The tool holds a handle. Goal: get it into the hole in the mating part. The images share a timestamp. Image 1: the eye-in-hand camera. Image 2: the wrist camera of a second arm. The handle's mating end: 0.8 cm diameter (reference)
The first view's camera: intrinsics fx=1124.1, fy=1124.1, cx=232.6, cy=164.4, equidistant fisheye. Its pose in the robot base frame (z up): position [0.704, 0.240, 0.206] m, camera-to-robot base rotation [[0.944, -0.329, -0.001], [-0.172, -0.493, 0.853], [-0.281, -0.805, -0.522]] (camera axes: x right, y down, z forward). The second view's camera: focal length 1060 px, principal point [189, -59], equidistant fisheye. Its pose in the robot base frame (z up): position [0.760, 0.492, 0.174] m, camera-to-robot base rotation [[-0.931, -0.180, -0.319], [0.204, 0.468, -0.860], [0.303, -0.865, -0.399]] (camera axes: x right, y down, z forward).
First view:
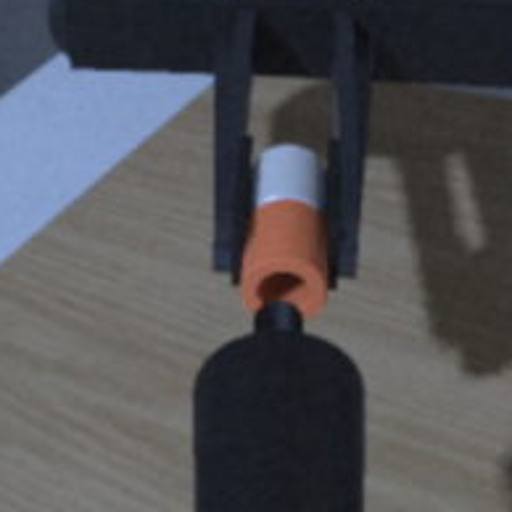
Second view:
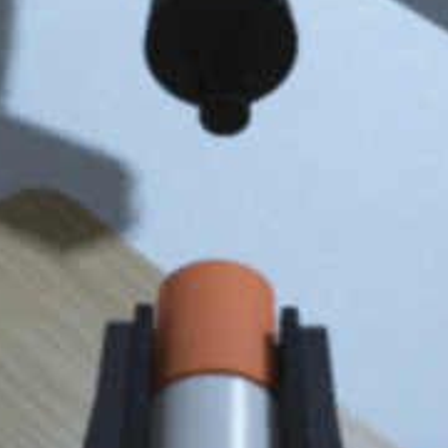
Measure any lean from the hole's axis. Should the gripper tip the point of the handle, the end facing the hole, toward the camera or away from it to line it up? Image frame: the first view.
Toward the camera
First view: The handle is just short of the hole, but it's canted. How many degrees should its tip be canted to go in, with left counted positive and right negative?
-2.1°
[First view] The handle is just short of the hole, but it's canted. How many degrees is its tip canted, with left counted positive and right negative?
+2.1°
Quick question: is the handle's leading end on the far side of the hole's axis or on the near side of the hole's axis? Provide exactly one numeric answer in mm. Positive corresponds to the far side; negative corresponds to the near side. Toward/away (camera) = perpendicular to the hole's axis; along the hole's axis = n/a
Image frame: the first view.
-13.4
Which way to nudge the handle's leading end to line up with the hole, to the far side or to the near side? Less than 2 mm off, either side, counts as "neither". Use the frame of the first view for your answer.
far side
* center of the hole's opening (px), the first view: [283, 293]
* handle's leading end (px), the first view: [278, 318]
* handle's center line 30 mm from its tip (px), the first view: [279, 455]
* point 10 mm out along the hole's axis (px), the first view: [281, 329]
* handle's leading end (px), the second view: [225, 117]
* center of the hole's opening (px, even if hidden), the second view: [216, 298]
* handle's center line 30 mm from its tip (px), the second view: [219, 8]
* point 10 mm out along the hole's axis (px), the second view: [216, 248]
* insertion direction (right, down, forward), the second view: [-0.03, 0.44, -0.90]
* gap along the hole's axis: 23.2 mm
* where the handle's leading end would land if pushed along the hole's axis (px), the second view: [224, 224]
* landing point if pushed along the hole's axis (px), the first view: [282, 232]
